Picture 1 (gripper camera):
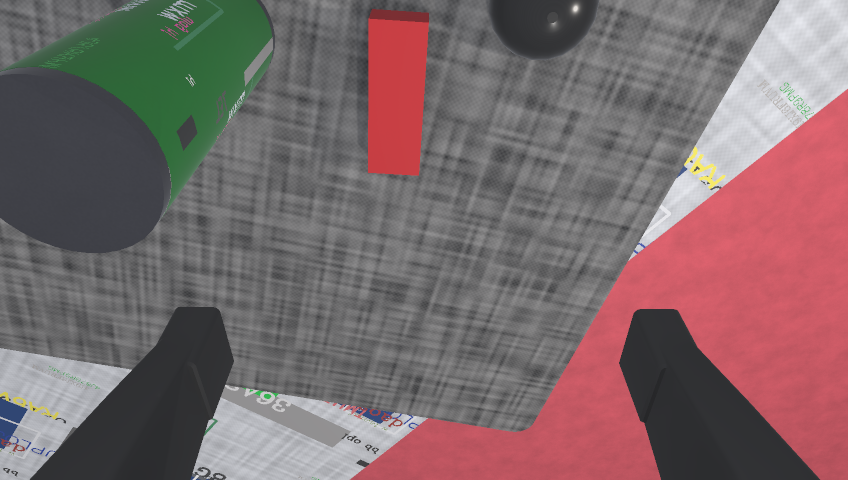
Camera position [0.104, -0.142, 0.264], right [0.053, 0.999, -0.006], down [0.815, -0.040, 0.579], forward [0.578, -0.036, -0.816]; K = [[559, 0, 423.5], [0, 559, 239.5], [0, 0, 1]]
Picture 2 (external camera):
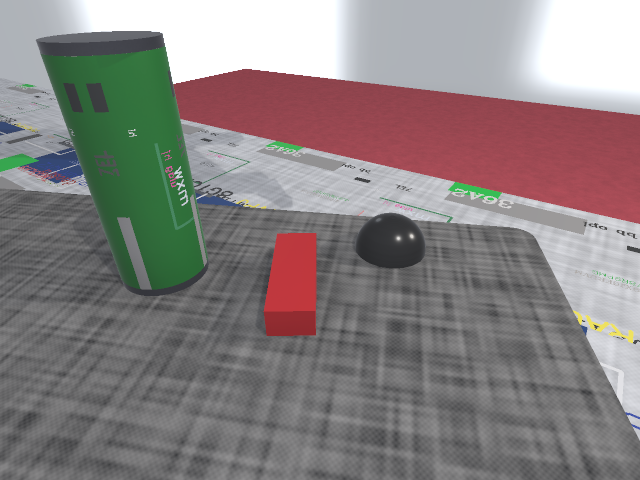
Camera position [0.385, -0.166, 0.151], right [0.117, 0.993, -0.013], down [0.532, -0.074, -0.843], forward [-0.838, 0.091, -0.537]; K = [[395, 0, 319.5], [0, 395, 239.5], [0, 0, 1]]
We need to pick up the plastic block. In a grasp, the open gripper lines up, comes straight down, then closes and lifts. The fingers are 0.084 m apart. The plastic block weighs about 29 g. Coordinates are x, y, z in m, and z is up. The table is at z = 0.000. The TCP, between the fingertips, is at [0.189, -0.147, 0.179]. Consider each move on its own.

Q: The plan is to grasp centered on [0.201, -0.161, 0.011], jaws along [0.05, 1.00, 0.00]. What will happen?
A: It's held firmly, and lifts cleanly.

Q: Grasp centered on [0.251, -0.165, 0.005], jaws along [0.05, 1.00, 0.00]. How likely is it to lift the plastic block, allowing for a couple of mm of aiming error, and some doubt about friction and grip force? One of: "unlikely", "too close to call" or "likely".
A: unlikely

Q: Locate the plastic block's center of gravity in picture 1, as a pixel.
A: [396, 97]

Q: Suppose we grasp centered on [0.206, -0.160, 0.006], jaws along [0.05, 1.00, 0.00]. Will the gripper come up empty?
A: No.

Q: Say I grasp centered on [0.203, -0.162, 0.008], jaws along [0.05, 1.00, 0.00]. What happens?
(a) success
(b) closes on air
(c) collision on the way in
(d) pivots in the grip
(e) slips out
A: a

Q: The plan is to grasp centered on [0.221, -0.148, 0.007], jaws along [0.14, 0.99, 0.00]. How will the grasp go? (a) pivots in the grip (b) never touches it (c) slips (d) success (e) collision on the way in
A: d

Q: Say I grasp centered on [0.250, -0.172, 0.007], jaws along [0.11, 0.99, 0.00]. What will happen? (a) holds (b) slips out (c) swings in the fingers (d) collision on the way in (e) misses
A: e

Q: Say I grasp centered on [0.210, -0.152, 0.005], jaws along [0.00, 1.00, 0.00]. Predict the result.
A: It's held firmly, and lifts cleanly.

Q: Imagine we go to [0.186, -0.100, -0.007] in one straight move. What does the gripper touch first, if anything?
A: The plastic block
